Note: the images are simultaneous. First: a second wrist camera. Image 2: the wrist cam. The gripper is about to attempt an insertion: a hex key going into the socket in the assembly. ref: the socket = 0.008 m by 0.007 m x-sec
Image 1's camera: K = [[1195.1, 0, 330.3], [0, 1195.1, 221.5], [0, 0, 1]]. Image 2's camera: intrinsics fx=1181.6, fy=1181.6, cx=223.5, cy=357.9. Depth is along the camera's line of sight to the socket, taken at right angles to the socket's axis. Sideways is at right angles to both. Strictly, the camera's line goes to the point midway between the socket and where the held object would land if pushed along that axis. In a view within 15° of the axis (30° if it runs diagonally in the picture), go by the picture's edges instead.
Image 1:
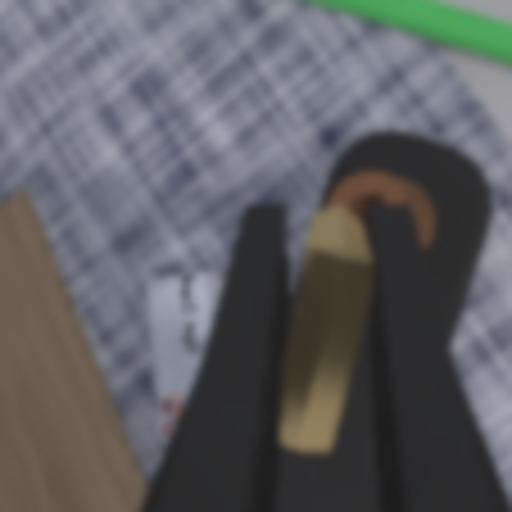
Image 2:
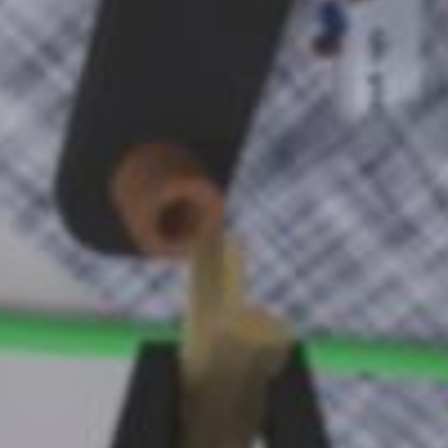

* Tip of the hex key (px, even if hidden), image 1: (334,232)
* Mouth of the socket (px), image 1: (370,218)
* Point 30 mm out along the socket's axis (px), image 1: (293,207)
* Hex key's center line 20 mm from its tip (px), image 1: (334,254)
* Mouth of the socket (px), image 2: (179,220)
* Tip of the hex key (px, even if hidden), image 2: (216,254)
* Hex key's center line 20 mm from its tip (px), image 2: (215,331)
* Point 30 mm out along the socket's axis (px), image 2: (256,352)
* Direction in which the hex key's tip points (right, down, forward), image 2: [0.00, -0.53, 0.85]
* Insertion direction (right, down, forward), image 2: [-0.34, -0.62, 0.71]
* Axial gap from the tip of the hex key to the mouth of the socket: 12 mm
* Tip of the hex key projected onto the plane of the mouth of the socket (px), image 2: (186,204)
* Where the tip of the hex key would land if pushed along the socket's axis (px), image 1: (363,235)
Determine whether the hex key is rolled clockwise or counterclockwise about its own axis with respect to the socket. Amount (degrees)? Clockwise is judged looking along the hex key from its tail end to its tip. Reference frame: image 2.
Counterclockwise, 2°
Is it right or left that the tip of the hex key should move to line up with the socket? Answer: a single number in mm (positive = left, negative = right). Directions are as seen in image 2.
+2
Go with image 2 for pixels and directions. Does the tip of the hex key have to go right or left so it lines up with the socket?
Left
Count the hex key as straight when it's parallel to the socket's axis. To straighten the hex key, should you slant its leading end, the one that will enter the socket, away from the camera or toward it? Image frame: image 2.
toward
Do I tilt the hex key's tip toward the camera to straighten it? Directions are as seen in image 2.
Yes.
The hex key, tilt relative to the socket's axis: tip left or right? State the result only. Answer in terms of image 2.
Right
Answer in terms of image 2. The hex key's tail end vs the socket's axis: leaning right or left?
Left
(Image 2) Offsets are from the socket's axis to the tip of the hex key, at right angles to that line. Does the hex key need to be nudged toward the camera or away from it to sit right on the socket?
Away from it
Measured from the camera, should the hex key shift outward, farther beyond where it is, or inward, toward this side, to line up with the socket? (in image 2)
Outward
